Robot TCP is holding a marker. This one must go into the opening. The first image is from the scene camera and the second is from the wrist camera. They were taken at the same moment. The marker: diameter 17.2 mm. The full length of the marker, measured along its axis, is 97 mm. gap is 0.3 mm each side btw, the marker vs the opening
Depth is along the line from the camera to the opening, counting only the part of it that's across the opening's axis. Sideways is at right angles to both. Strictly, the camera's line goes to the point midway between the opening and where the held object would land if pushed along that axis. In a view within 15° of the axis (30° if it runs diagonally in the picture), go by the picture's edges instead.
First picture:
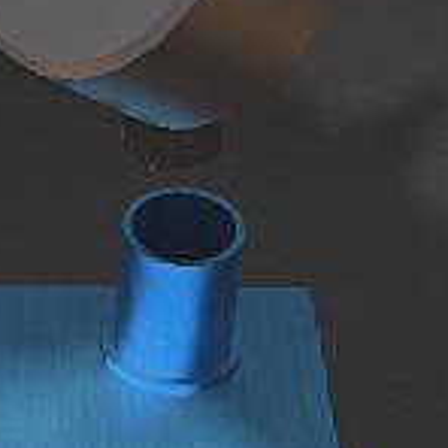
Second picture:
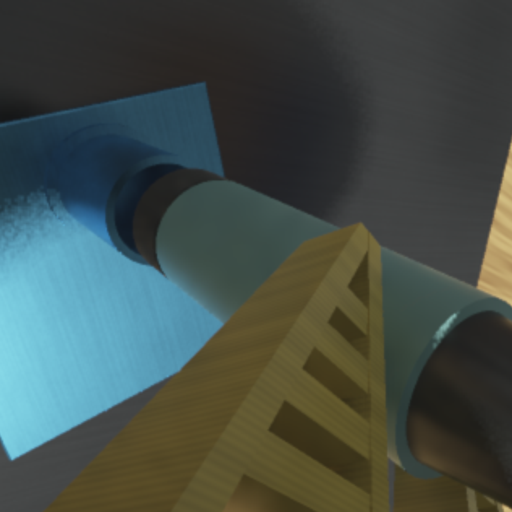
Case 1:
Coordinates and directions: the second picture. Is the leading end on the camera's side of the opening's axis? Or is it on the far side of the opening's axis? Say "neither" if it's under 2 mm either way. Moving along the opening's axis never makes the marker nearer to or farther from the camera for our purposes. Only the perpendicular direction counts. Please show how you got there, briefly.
The second picture: leading end at (186, 220), opening at (165, 211)
The first picture: leading end at (173, 142), opening at (183, 226)
Let g be the gap along the axis, d the offset away from the second picture's camera, and s the offset downward in the second picture
s ≈ -0.4 mm
In the second picture it looks 3.4 mm out along the axis: 0.47 g + 0.88 d = 3.4
In the first picture it looks 13.6 mm out along the axis: 0.77 g - 0.39 d - 0.5 s = 13.6
Solving: g = 15.2 mm, d = -4.3 mm
=> camera's side

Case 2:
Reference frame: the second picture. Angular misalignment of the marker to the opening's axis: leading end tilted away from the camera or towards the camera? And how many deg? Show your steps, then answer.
Leading end at (186, 220)
50 mm back along its center line: (407, 353)
If it were straight, that would be at (419, 344)
The difference has a component of 6.3 px towards the camera
At about 5.82 px/mm, that's 6.3 / 5.82 = 1.1 mm
Its back end leans asin(1.1 / 50) = 1° that way, so its leading end points away from the camera
=> 1° away
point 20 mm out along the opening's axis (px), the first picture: (193, 132)
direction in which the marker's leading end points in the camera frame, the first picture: [-0.03, 0.75, 0.66]
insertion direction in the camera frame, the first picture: [-0.06, 0.76, 0.65]
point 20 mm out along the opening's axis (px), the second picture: (220, 241)
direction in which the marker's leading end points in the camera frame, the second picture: [-0.68, -0.27, 0.68]
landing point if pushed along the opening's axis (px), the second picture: (146, 199)
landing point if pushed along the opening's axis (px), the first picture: (166, 213)

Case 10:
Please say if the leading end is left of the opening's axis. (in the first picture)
yes

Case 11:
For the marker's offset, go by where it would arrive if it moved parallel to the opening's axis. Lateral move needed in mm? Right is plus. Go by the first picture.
3.1 mm

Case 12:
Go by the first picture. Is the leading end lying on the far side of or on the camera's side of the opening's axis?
far side

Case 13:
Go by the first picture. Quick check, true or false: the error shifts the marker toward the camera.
False
